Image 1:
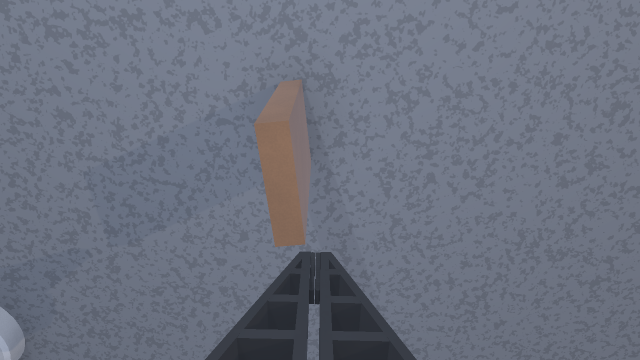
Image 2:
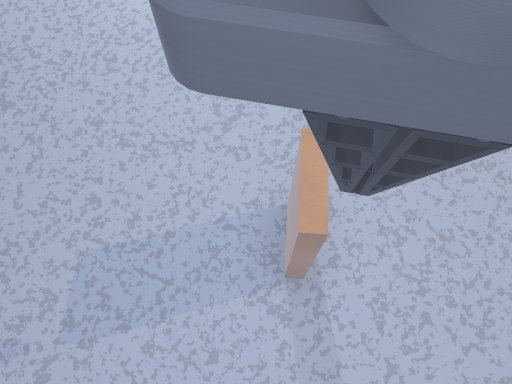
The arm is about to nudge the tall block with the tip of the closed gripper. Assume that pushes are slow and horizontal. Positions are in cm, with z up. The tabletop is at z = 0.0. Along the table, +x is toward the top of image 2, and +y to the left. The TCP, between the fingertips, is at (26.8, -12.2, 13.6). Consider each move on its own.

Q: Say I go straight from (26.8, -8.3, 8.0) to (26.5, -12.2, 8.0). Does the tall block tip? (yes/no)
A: yes

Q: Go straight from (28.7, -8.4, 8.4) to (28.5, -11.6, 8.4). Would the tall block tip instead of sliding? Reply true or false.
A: true

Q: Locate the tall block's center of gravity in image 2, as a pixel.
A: (303, 214)

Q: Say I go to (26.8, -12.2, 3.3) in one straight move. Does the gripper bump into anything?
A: Yes

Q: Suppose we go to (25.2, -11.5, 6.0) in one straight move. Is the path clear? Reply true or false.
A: false

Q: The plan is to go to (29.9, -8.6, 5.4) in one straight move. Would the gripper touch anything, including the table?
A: Yes
